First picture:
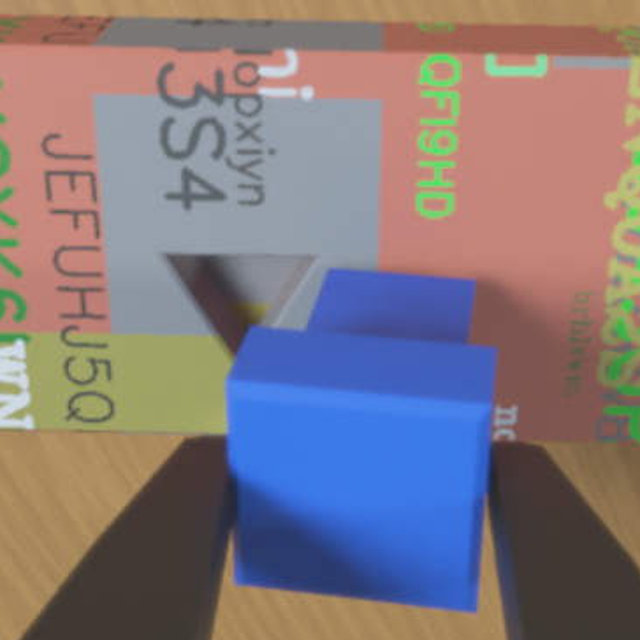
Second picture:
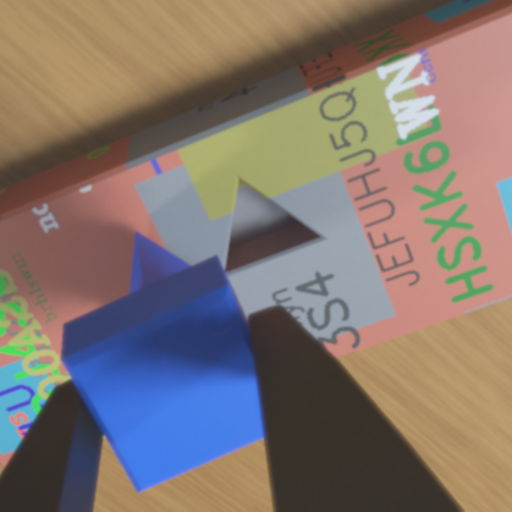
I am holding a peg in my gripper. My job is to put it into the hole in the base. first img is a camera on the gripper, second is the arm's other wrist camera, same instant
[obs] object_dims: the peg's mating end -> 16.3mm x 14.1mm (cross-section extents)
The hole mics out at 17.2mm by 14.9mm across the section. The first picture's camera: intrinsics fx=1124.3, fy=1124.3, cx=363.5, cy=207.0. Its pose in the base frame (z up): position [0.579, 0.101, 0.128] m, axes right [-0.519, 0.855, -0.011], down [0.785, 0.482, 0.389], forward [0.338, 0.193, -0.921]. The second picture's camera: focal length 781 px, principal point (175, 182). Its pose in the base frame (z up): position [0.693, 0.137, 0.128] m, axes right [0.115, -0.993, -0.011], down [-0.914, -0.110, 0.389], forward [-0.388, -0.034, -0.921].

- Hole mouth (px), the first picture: (240, 297)
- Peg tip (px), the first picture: (400, 311)
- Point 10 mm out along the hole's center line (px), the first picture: (230, 340)
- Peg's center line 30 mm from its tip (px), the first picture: (360, 478)
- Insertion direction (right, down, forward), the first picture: [0.01, -0.39, 0.92]
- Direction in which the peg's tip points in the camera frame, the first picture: [0.15, -0.41, 0.90]
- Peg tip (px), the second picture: (159, 278)
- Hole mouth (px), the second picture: (261, 231)
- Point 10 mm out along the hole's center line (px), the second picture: (267, 261)
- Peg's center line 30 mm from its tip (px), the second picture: (178, 379)
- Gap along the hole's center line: 2.6 mm
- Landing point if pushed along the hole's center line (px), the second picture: (160, 270)
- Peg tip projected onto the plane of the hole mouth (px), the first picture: (399, 300)
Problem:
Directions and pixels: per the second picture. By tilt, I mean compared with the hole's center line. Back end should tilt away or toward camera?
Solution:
away
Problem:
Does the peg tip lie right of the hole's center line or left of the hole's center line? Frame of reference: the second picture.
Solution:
Left
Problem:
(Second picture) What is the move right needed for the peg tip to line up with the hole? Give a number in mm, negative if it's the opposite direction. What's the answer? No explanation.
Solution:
17.1
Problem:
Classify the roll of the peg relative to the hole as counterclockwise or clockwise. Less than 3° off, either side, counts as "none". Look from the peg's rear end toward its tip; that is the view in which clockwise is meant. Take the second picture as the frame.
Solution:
none
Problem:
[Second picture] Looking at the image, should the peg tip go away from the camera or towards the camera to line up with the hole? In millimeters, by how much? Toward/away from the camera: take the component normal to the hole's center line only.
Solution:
Towards, 6.1 mm
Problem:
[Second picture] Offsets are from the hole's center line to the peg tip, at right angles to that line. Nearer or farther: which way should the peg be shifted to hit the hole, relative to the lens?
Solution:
Nearer
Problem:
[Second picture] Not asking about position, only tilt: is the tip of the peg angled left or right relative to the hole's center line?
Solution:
Left
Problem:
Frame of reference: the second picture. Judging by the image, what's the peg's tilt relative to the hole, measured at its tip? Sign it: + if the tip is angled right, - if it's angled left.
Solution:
-7°
